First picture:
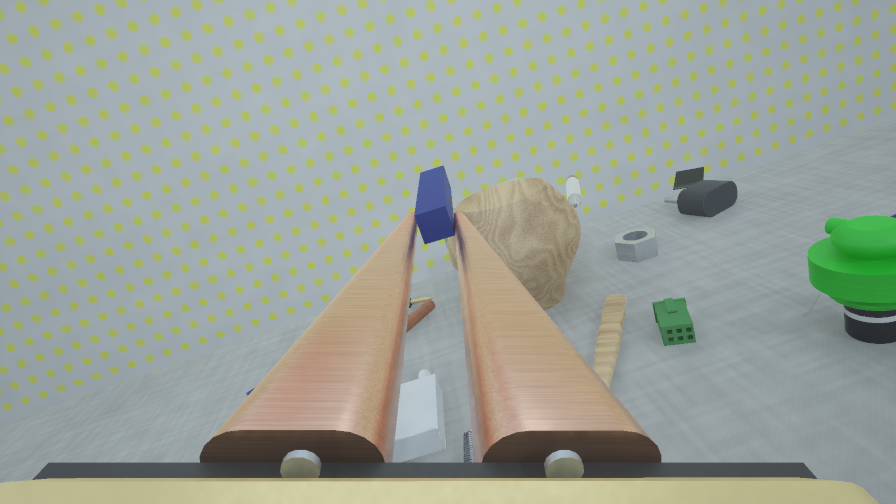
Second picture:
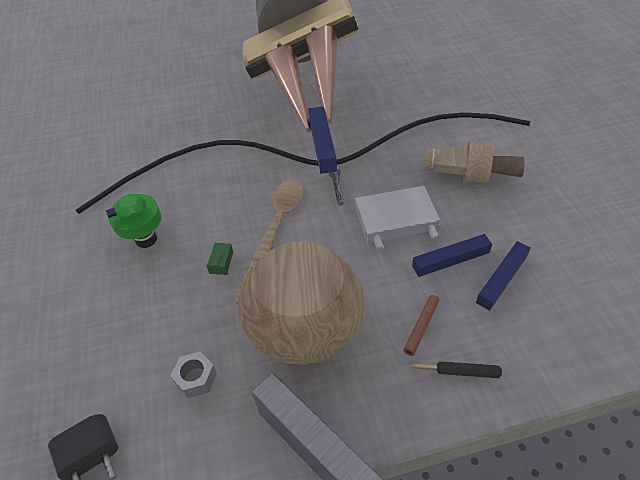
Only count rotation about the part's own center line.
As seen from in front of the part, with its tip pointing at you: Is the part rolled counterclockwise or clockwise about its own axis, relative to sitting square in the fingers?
Clockwise
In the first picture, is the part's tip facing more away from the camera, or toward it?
Away
